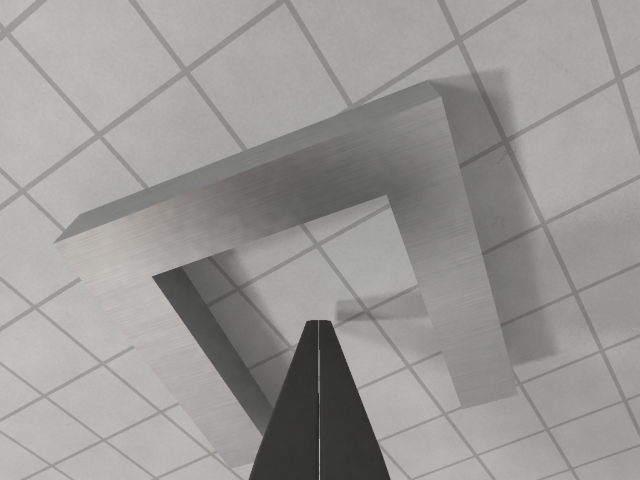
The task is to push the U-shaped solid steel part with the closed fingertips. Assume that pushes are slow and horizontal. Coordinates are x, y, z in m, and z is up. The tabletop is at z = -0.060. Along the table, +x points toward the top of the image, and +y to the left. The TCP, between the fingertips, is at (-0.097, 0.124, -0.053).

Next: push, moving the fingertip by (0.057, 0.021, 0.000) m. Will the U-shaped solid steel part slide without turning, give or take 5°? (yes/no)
yes

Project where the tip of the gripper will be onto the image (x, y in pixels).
(230, 148)

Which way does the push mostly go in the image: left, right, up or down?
up

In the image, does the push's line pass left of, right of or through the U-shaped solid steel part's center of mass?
Through it
